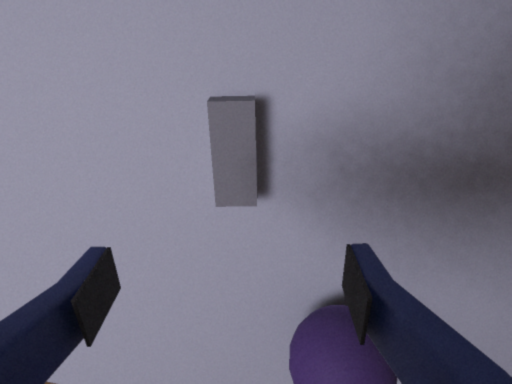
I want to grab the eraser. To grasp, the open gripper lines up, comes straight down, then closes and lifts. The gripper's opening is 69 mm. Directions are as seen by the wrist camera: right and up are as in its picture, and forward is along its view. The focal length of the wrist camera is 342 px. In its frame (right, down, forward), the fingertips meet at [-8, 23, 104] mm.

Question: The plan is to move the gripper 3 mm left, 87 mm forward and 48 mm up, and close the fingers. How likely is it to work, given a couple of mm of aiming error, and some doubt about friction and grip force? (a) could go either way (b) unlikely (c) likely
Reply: c
